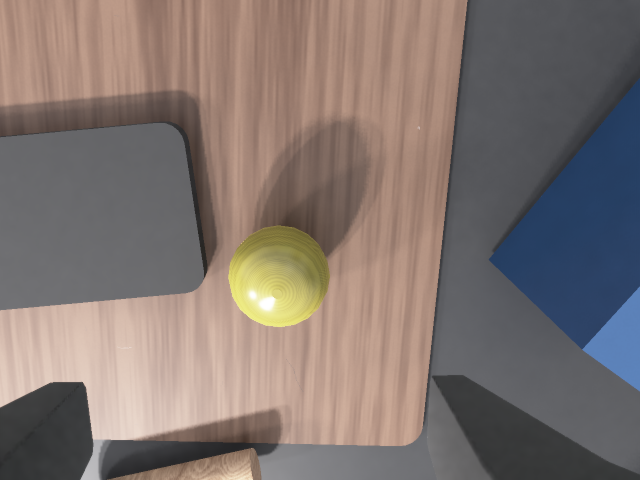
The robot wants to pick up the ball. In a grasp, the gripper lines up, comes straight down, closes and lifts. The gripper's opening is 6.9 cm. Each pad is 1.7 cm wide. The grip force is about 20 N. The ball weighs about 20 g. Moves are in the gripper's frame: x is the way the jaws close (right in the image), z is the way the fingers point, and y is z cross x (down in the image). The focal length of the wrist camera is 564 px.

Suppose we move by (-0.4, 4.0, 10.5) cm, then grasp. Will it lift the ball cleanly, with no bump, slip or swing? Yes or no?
No

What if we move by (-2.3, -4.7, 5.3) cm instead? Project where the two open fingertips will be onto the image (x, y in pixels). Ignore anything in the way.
(54, 152) and (310, 150)

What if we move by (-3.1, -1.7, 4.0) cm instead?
(16, 273) and (281, 270)
